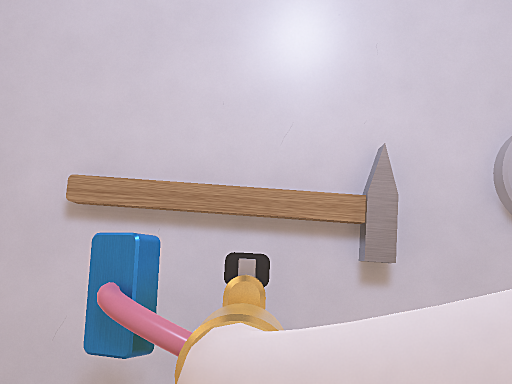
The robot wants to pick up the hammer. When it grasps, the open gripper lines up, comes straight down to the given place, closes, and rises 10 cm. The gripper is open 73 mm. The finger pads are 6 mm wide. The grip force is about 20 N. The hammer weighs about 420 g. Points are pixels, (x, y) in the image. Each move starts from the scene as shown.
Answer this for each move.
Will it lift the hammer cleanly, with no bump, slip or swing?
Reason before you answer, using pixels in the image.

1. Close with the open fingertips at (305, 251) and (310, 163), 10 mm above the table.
Way in: clear.
The fingers overlap it by 9 mm from their tips.
Width at the pads: 21 mm
Once gripped, the pads press on it head-on.
Weight: about 420 g
Center of mass: (355, 212), 39 mm horizontally from the middle of where it's gripped
The pads can hold that.
Answer: Yes.

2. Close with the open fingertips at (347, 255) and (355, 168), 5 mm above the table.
Way in: clear.
The fingers overlap it by 13 mm from their tips.
Width at the pads: 21 mm
Once gripped, the pads press on it head-on.
Weight: about 420 g
Center of mass: (355, 212), 3 mm horizontally from the middle of where it's gripped
The pads can hold that.
Answer: Yes.
